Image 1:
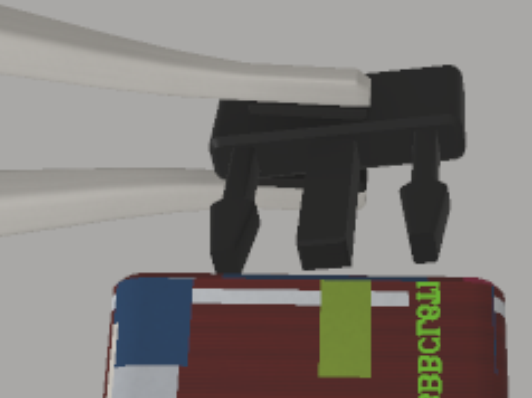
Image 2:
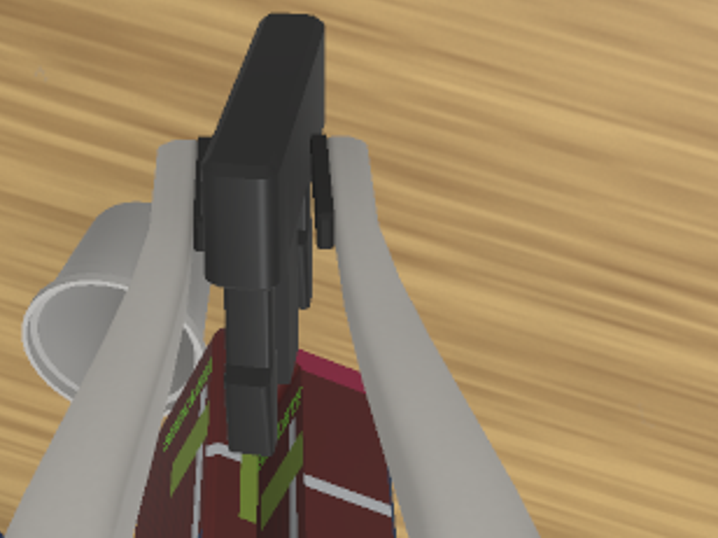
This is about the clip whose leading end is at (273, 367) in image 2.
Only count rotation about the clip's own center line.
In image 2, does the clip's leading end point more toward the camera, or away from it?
Away
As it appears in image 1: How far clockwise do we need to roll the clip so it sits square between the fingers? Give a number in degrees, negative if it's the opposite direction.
11
